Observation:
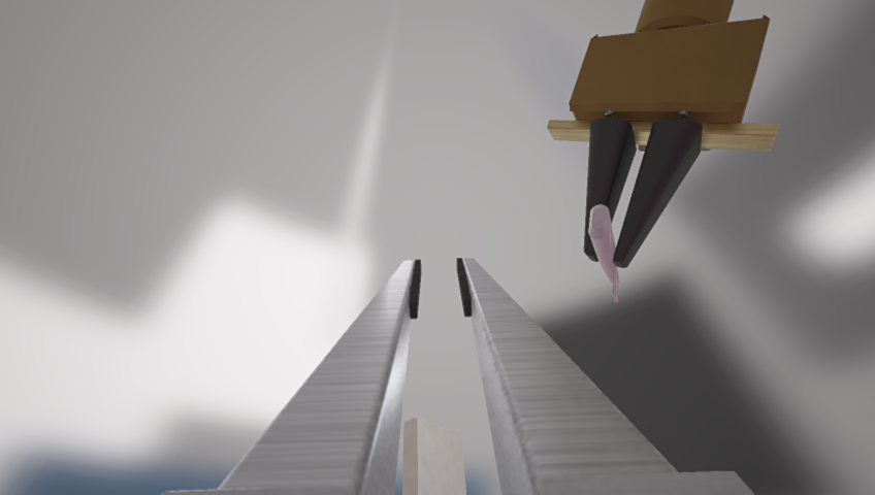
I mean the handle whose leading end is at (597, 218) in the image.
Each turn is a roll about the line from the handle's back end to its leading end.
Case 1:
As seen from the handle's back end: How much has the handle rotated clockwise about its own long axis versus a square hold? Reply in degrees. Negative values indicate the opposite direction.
12.0
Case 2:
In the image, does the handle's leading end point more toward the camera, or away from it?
Toward
